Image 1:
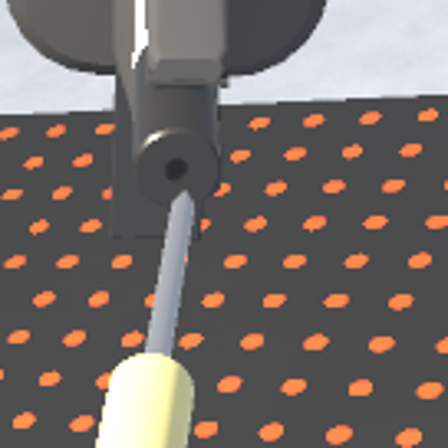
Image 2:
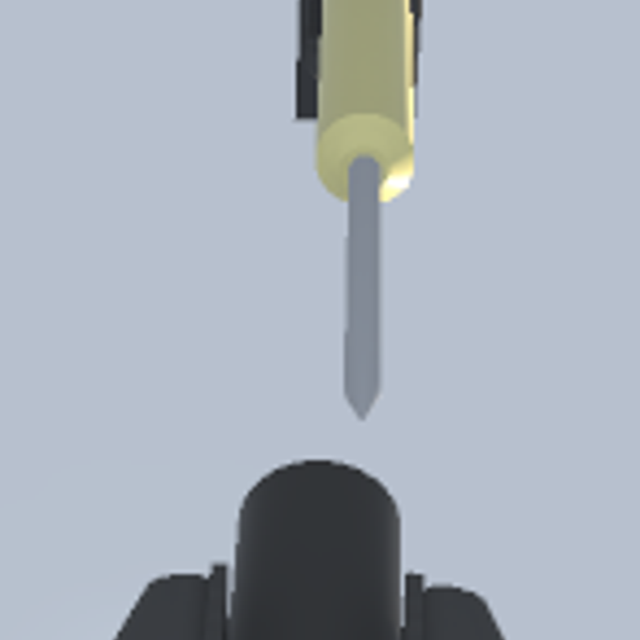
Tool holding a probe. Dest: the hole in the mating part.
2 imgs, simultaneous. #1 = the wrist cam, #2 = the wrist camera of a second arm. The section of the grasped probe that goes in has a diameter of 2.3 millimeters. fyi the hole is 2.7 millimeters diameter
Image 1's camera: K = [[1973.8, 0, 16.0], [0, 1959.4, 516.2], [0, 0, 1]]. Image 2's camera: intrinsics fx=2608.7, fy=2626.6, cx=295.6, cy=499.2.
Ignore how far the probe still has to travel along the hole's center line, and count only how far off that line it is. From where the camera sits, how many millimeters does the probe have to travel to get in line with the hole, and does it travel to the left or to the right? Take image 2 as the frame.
2.2 mm, to the left

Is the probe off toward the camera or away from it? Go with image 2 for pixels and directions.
toward

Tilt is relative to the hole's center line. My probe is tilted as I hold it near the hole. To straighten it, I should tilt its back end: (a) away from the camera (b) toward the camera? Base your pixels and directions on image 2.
b
